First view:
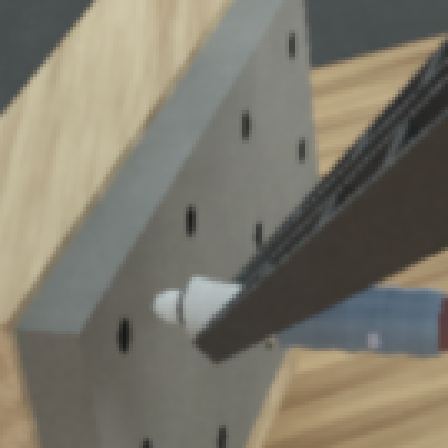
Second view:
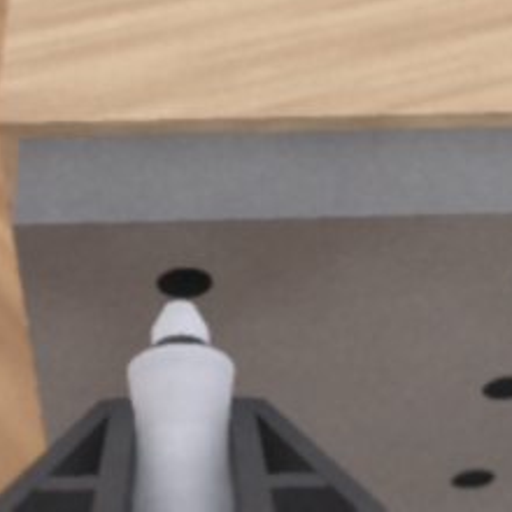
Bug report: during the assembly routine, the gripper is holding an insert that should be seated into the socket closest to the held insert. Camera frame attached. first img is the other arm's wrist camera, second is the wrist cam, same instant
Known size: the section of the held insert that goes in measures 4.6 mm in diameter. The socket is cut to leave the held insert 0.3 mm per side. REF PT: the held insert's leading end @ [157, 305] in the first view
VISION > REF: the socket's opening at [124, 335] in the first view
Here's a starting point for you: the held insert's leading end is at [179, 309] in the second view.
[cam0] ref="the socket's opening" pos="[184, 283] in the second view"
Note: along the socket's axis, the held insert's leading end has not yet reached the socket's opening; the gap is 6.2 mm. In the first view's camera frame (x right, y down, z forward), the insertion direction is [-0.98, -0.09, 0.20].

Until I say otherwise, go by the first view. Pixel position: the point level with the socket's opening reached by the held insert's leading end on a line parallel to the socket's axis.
[116, 303]
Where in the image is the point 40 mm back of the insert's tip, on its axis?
[433, 323]
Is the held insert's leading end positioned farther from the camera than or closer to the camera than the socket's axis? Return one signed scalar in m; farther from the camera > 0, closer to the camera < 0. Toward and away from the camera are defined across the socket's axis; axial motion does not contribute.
-0.0037
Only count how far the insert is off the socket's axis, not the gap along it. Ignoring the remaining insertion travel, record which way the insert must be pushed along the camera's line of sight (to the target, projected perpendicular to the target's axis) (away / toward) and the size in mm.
Away, 3.7 mm
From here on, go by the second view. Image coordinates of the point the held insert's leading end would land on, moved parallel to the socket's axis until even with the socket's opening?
[177, 246]
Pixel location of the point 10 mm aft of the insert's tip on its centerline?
[181, 425]
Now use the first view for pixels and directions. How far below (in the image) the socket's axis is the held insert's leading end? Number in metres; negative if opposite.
-0.0045
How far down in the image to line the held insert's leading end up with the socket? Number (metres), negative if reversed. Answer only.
0.0045
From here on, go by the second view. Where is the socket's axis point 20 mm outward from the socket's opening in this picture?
[192, 507]
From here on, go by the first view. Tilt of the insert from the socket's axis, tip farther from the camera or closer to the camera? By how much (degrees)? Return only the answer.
Farther, 0.3°
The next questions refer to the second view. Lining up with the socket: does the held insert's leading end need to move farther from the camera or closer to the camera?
Farther
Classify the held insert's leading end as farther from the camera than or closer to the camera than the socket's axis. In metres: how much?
Closer, 0.0059 m
